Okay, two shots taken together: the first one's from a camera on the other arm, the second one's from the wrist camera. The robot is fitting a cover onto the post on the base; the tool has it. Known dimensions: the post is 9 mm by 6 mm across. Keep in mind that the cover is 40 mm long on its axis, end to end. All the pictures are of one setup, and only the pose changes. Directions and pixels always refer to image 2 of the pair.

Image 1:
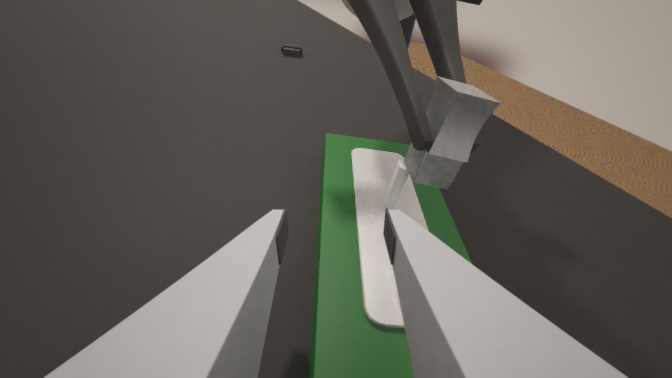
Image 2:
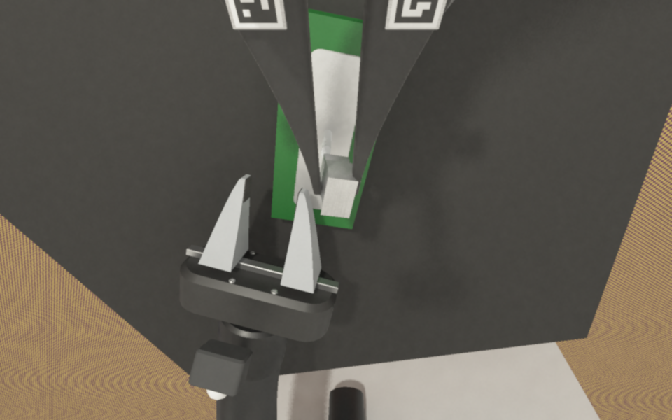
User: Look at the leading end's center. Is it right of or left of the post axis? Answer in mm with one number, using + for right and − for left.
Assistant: 6

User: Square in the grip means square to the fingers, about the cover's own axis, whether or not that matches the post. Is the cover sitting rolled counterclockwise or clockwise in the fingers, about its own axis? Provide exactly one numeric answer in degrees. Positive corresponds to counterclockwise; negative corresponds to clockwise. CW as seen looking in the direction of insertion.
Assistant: -11.0

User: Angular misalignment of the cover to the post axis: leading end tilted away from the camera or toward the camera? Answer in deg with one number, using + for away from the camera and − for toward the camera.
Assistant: 5.5
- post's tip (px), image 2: (326, 152)
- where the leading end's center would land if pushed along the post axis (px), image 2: (333, 167)
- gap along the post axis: 2 mm

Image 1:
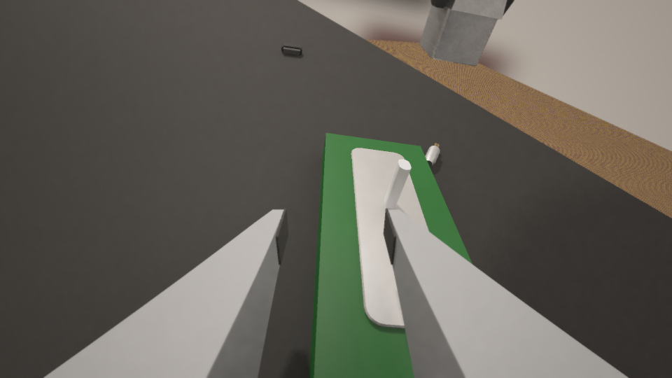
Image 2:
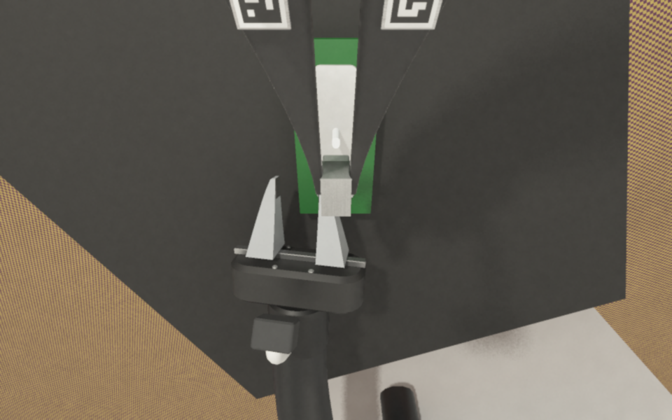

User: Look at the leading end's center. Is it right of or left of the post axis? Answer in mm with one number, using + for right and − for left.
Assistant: 0

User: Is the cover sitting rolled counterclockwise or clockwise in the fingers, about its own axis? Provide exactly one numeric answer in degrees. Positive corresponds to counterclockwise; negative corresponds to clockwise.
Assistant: 0.0

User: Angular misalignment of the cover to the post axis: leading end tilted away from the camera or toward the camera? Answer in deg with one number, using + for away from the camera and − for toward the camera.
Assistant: 0.0
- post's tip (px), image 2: (336, 143)
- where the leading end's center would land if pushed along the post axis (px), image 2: (336, 143)
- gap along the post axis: 51 mm

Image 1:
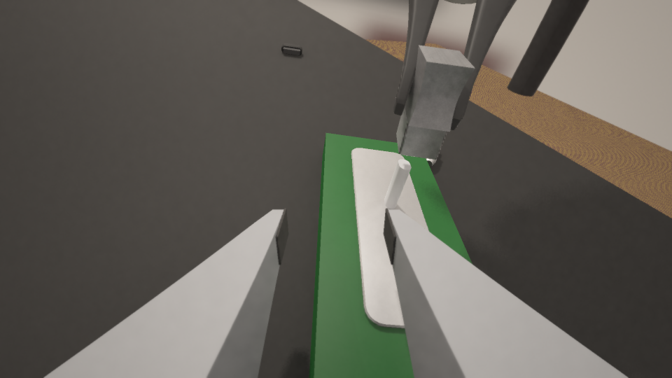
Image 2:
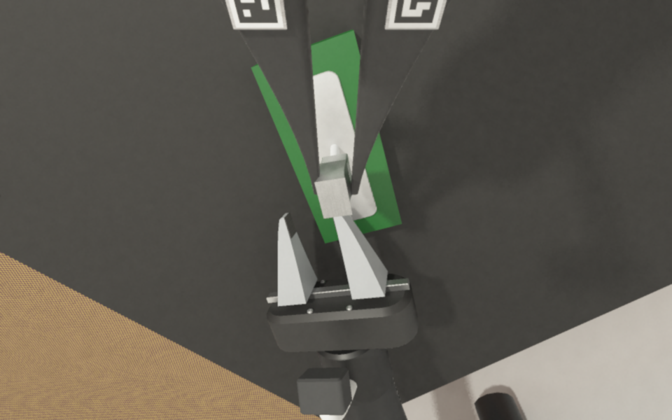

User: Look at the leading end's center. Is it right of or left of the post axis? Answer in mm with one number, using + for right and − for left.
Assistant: 2

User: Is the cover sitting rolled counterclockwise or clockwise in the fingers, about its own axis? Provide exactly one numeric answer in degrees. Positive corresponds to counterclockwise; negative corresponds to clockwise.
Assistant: 11.3

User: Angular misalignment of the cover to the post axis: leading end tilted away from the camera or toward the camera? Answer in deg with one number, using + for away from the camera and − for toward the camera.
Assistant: -0.9
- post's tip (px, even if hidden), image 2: (334, 163)
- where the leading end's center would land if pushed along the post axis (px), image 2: (337, 162)
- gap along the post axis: 11 mm

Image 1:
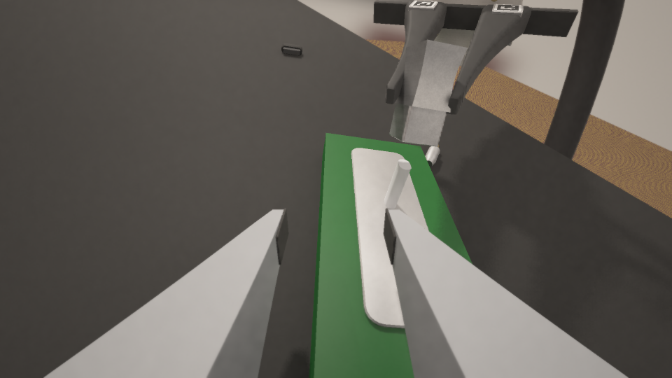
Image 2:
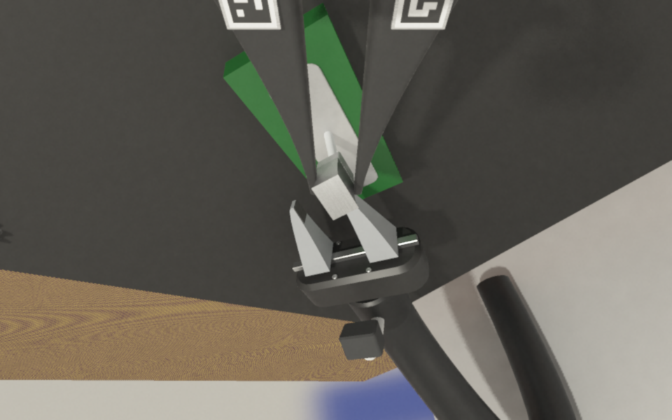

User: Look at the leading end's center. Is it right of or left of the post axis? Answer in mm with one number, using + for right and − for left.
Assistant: -1

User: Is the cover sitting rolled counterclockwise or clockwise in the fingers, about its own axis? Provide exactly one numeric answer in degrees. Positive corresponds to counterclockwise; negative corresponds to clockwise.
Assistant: 29.9

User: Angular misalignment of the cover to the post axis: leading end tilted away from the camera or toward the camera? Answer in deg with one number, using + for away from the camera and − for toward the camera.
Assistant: 19.8
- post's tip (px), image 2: (333, 158)
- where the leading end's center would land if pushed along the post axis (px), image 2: (332, 156)
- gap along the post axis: 12 mm

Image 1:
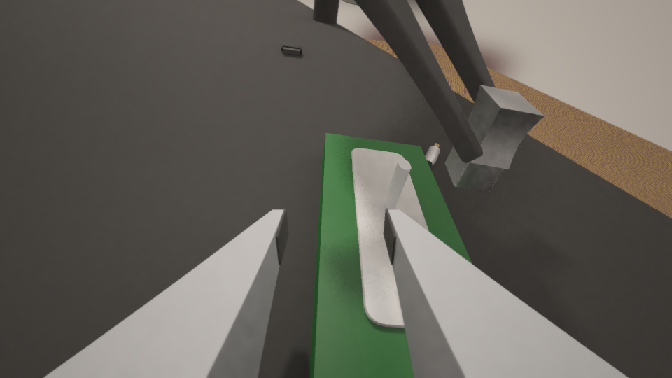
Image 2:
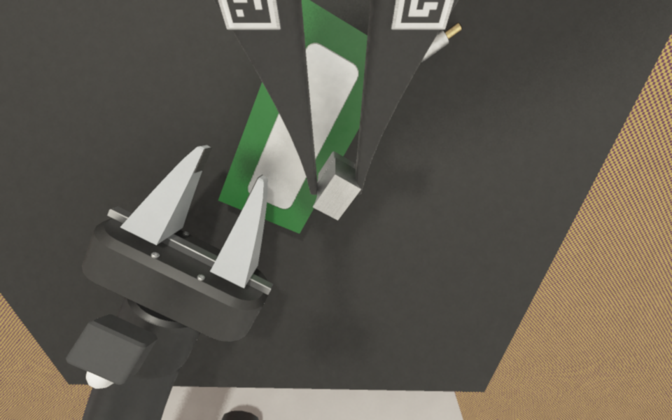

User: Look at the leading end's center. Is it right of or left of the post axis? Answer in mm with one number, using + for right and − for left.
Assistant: 27

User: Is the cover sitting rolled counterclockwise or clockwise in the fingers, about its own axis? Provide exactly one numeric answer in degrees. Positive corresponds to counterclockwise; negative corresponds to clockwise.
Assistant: -31.9

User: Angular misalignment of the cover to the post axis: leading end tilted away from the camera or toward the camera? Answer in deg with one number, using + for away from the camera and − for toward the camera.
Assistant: 0.0
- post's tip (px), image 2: (298, 142)
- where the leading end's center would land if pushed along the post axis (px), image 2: (336, 168)
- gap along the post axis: 0 mm
